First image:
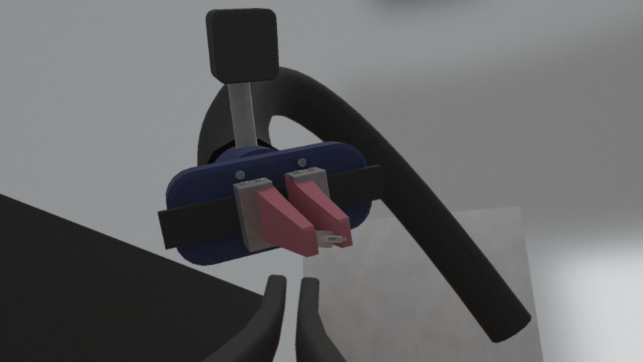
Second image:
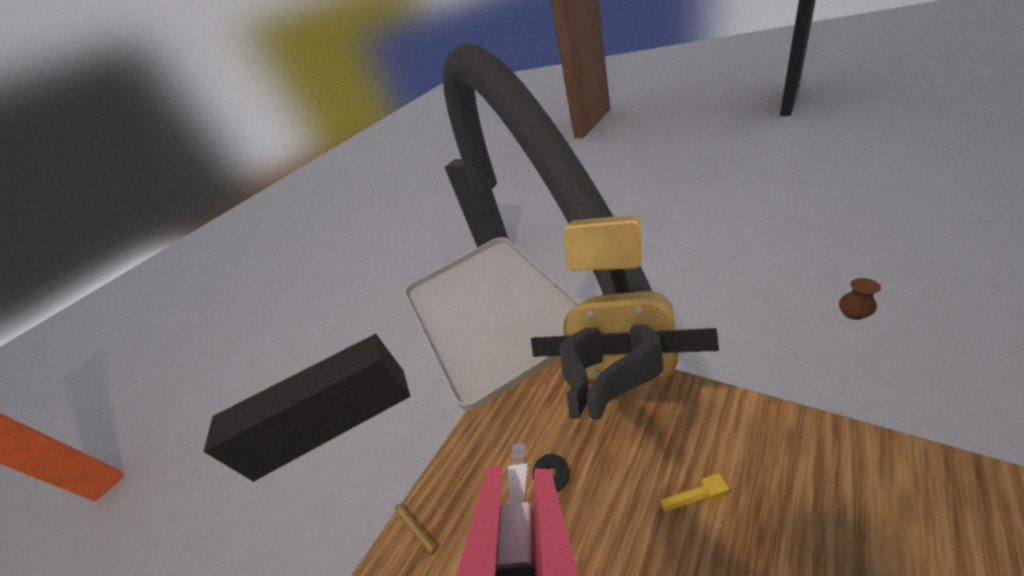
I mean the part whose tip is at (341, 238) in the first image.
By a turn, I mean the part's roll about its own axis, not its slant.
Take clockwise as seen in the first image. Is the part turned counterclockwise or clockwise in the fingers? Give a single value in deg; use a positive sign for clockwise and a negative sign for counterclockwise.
15.8

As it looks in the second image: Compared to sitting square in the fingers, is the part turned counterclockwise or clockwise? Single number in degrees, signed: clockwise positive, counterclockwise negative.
-15.8

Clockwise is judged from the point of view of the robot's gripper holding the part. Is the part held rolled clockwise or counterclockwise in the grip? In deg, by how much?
Counterclockwise, 15.8 degrees
